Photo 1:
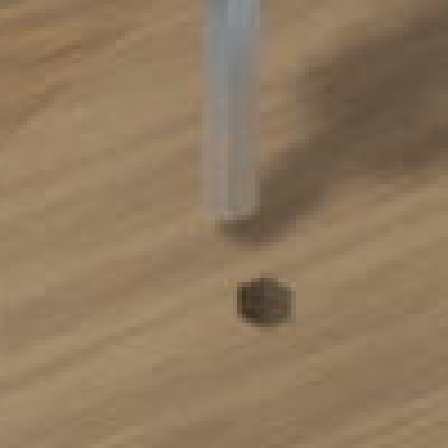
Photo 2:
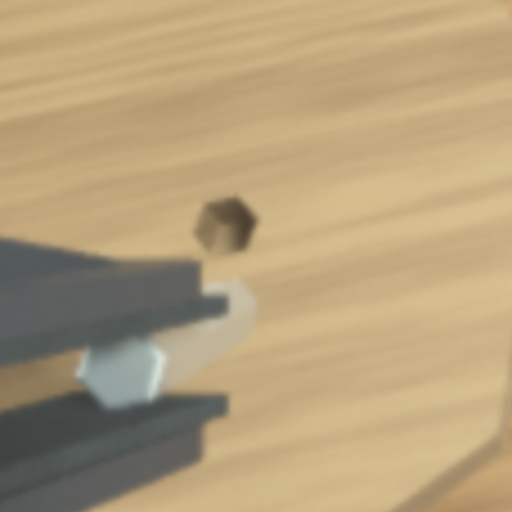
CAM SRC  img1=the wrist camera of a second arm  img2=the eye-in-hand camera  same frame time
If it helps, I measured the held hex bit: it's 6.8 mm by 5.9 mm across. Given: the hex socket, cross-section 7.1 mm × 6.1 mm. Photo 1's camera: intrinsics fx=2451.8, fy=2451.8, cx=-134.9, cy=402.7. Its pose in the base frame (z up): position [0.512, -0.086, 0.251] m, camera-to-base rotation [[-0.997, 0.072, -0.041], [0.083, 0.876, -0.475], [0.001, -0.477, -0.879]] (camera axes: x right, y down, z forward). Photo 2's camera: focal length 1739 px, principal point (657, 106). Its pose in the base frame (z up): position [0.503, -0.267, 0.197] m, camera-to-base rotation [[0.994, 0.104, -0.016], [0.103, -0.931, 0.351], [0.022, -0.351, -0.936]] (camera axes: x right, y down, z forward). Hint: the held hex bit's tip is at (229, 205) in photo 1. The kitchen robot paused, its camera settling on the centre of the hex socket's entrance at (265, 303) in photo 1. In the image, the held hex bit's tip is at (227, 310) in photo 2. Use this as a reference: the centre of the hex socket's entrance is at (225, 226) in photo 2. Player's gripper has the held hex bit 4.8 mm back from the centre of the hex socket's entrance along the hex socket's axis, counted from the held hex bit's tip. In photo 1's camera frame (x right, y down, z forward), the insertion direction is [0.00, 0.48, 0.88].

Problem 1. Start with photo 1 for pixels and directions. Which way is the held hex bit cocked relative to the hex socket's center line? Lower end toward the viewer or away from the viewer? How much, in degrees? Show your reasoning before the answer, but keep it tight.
Lower end at (229, 205)
20 mm back along its center line: (229, 54)
If it were straight, that would be at (255, 98)
The difference has a component of 44.0 px away from the viewer
At about 7.84 px/mm, that's 44.0 / 7.84 = 5.6 mm
Its top leans asin(5.6 / 20) = 16° that way, so its lower end points toward the viewer
Final answer: toward, 16°
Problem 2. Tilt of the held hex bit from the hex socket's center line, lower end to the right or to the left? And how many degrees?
right, 11°
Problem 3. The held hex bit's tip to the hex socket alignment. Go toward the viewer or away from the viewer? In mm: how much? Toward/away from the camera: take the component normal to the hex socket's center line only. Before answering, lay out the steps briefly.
Photo 1: lower end at (229, 205), hex socket at (265, 303)
Photo 2: lower end at (227, 310), hex socket at (225, 226)
Let g be the gap along the axis, d the offset away from photo 1's camera, and s the offset to the right in photo 1
s ≈ -6.5 mm
In photo 1 it looks 9.3 mm out along the axis: 0.53 g + 0.85 d + 0.02 s = 9.3
In photo 2 it looks -7.0 mm out along the axis: 0.35 g - 0.39 d + 0.85 s = -7.0
Solving: g = 4.8 mm, d = 8.1 mm
Final answer: toward, 8.1 mm
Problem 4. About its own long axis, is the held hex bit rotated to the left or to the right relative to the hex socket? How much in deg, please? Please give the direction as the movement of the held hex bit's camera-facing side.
left, 1°
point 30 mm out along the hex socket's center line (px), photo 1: (309, 147)
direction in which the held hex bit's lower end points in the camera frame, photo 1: [0.10, 0.73, 0.67]
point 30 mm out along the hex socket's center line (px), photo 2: (154, 129)
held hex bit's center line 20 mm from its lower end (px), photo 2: (185, 333)
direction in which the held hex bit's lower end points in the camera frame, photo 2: [-0.06, 0.02, 1.00]
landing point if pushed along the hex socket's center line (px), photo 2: (237, 322)
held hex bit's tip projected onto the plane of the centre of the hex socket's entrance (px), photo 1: (223, 228)
